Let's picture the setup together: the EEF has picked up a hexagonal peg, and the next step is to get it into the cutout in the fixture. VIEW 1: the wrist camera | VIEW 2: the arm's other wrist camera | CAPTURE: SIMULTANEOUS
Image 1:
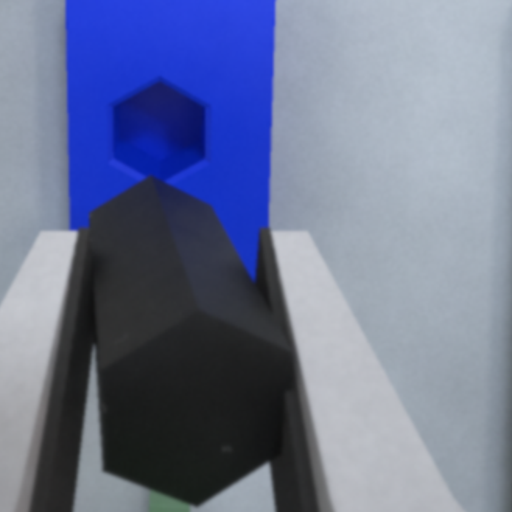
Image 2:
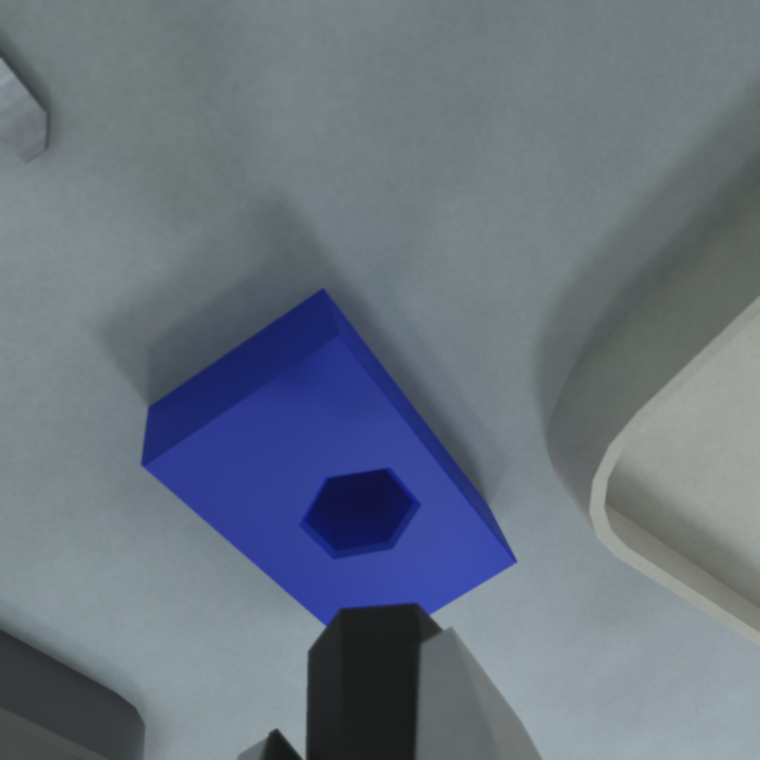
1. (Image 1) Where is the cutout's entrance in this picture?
(159, 134)

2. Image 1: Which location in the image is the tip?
(151, 241)

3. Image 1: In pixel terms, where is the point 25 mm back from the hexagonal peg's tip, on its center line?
(188, 377)

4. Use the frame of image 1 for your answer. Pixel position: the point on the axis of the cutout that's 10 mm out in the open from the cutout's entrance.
(157, 152)

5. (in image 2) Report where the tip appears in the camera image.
(380, 645)

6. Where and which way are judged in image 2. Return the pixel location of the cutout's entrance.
(360, 514)

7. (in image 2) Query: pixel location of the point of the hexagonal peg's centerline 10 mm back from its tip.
(387, 732)

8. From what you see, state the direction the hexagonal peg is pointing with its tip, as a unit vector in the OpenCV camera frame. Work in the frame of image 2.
[-0.06, -0.57, 0.82]

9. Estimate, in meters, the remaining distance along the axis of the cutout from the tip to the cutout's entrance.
0.0273 m

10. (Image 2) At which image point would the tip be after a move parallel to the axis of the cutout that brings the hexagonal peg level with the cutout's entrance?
(341, 491)

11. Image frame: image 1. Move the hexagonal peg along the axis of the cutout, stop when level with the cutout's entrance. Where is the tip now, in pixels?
(157, 169)

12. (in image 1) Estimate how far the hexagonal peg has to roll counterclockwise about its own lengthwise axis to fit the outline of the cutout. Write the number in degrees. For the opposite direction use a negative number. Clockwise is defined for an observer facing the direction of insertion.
-0.4

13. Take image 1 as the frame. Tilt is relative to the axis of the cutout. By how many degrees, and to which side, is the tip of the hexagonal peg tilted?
8.9° to the left

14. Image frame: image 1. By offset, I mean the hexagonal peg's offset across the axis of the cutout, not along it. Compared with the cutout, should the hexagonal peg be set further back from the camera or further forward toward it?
Further forward

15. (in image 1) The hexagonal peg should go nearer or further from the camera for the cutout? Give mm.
Nearer, 5.6 mm.
